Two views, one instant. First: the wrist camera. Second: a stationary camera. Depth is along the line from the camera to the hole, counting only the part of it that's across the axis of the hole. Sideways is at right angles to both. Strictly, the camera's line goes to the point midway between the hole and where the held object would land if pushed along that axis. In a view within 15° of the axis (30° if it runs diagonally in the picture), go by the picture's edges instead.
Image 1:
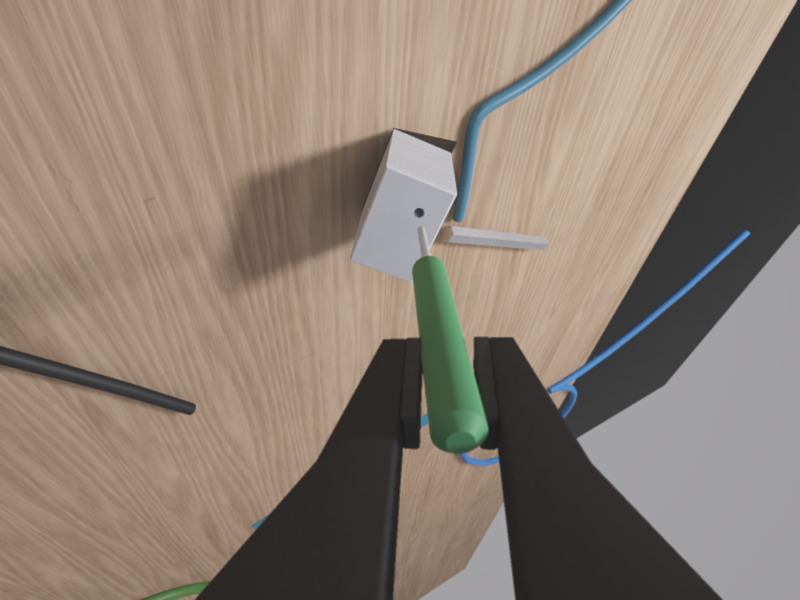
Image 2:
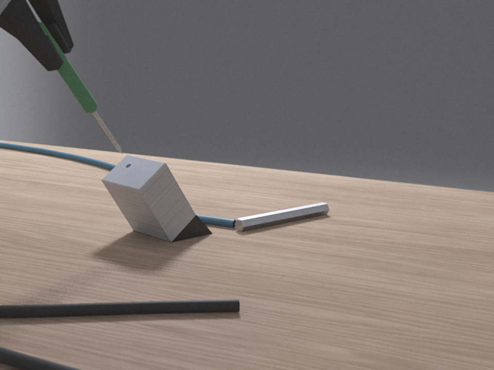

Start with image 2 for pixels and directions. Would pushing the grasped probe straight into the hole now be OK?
No. Tilt the grasped probe's back end 2° right and 7° toward the camera, pivoting on its tip. Shift the grasped probe 1 mm left. Then guide it straight in.
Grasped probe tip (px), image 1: (420, 226)
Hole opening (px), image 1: (419, 212)
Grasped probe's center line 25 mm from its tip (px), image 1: (427, 261)
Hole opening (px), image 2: (128, 165)
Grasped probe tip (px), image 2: (122, 153)
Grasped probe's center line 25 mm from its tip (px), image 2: (97, 116)
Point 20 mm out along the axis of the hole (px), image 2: (111, 137)
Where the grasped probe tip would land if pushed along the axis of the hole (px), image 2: (129, 165)
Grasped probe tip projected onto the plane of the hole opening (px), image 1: (420, 214)
